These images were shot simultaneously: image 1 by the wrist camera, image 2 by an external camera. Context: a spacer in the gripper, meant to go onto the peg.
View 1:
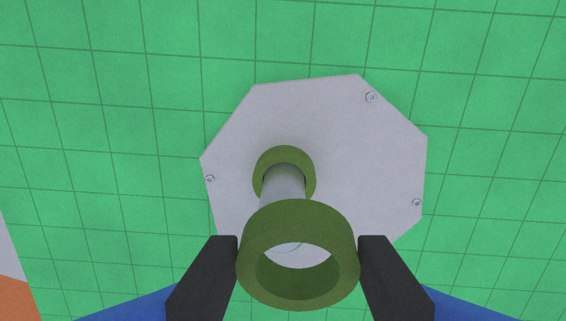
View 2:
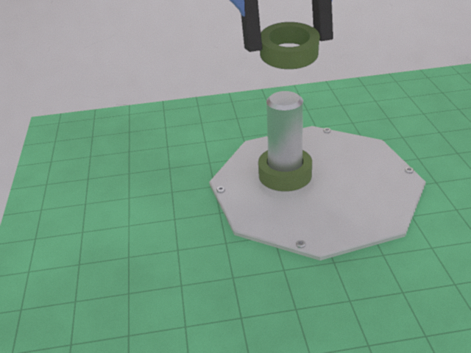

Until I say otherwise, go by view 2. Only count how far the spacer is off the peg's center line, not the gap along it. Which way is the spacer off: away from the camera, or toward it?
away
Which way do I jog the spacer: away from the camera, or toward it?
toward
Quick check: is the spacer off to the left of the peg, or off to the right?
It's off to the right.
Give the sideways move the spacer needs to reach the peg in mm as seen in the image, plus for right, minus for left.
-3 mm
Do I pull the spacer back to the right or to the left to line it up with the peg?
left
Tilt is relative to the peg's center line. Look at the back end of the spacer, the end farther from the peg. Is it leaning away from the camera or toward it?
Toward it
